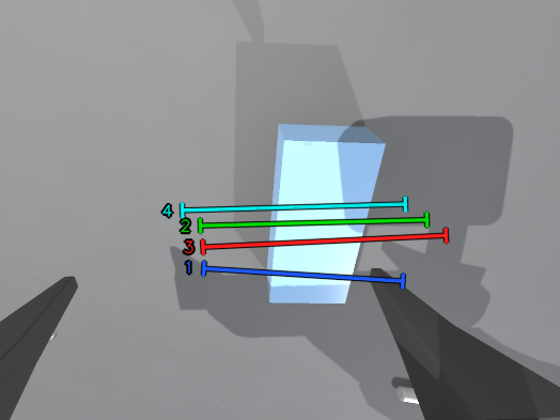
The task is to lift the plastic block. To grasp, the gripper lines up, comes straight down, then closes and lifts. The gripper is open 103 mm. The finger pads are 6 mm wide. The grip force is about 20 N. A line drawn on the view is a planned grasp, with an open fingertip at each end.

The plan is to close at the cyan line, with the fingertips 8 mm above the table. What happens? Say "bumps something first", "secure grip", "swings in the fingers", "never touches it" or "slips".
secure grip
